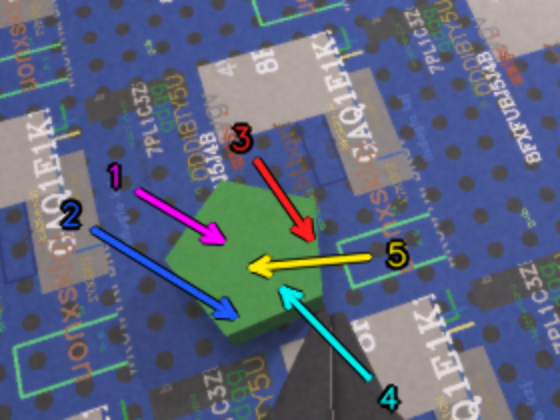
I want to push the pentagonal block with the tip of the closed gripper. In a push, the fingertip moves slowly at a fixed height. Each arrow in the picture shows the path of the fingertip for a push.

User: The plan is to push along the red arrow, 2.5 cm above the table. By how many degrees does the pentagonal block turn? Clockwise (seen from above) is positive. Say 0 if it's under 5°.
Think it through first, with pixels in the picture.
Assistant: The push goes from [257, 161] to [309, 237].
In the picture, it goes mostly down.
The center of mass is at [253, 260]. Projected to the push's height, it's at [251, 254].
The push's line passes right of the center of mass.
Pushing down, right of the center of mass, turns it clockwise.
Answer: 33
